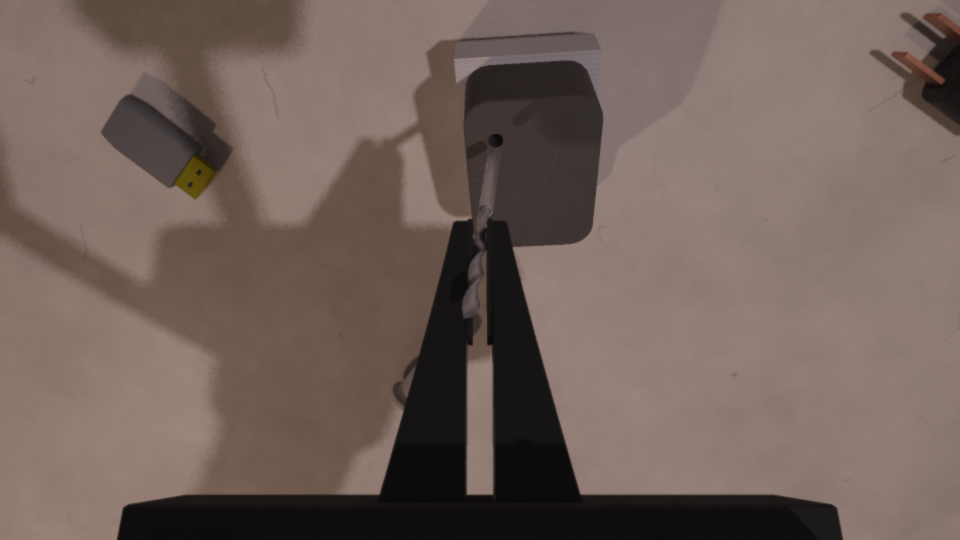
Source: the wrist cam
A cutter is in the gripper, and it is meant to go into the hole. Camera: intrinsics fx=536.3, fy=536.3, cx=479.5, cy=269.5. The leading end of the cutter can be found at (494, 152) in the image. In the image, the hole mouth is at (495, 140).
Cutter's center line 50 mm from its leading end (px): (474, 284)
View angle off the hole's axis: 29°
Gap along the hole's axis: 7.7 mm
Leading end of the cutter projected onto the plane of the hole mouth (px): (493, 138)
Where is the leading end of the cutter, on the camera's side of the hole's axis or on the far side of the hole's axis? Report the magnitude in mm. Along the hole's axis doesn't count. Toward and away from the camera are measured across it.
Camera's side, 0.8 mm
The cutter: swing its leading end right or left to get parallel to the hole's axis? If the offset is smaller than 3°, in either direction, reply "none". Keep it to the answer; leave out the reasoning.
Left
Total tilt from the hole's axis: 6°
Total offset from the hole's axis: 0.9 mm
